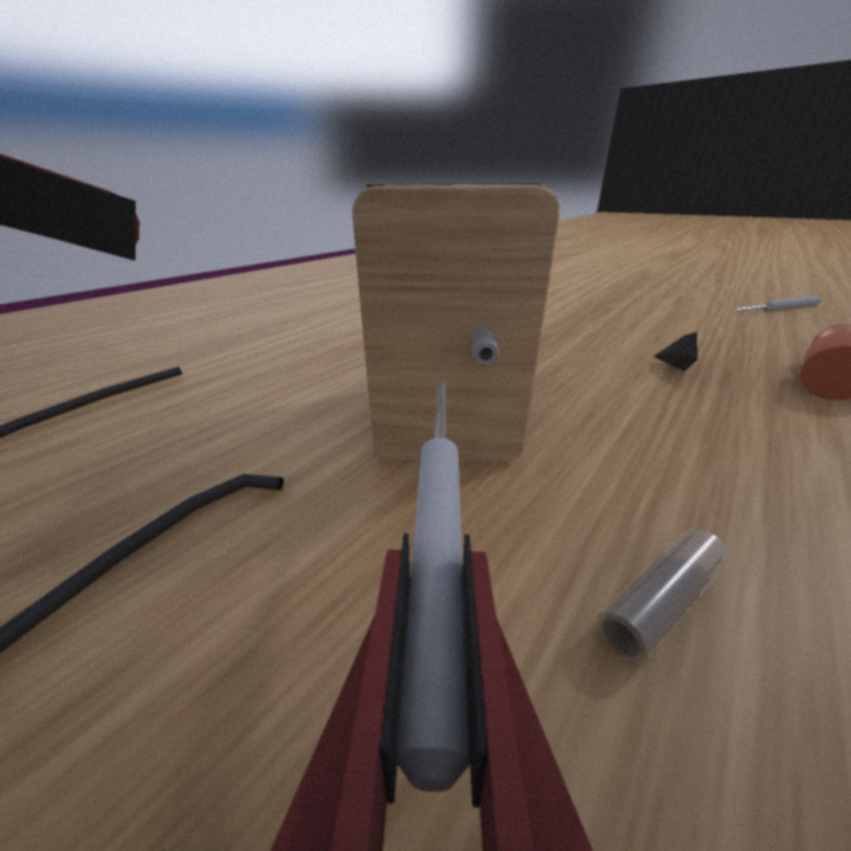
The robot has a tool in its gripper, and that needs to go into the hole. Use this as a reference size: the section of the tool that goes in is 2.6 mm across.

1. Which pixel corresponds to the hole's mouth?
(486,354)

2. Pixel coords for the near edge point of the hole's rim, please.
(485,347)

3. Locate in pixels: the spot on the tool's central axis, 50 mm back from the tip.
(438,500)

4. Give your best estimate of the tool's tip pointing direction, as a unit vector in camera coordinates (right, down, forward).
[0.04, -0.56, 0.83]

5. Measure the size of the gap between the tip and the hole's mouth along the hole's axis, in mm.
2.2 mm

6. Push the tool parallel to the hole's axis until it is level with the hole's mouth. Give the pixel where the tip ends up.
(441,376)

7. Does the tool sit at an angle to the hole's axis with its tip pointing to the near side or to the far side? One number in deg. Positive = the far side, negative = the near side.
-2

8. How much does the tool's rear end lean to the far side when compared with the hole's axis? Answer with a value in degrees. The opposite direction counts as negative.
2

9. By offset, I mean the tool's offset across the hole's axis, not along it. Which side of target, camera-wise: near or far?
Far.

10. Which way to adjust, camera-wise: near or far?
Near.

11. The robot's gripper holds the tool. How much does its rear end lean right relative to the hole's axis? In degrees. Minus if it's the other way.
-1

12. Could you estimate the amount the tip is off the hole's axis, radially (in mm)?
14.6 mm
